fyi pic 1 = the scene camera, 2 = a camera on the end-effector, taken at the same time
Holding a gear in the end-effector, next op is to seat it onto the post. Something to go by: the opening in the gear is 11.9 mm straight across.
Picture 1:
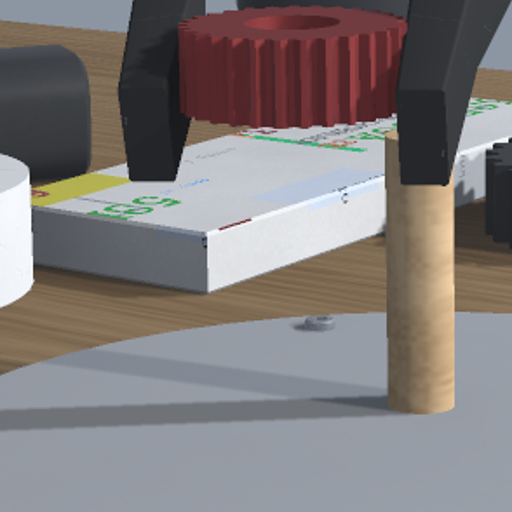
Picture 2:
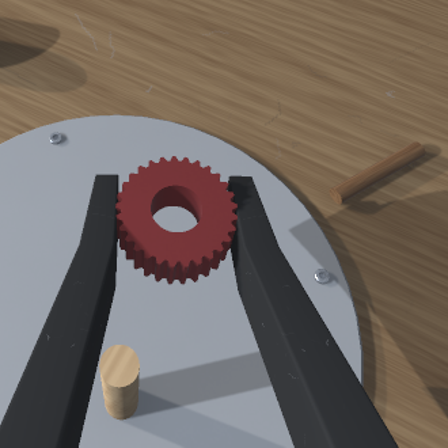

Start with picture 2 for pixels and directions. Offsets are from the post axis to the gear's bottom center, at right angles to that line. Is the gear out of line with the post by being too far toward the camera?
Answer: No
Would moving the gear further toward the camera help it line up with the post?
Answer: Yes
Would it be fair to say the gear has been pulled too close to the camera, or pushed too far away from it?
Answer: pushed
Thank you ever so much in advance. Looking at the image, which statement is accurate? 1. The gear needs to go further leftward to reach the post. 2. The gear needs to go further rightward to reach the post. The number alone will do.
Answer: 1
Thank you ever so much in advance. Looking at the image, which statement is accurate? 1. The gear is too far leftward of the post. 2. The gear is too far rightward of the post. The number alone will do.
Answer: 2
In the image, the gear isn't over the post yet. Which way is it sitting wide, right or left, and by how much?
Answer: Right, 10.9 mm
